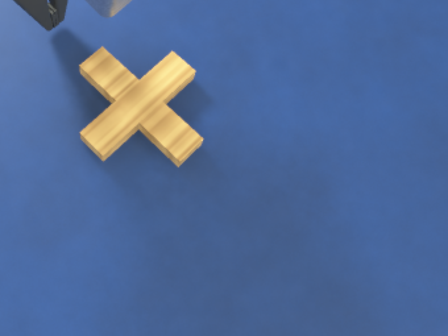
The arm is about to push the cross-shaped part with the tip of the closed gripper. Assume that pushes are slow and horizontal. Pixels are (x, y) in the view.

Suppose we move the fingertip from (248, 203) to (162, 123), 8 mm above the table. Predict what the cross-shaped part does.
It slides along with almost no turn.
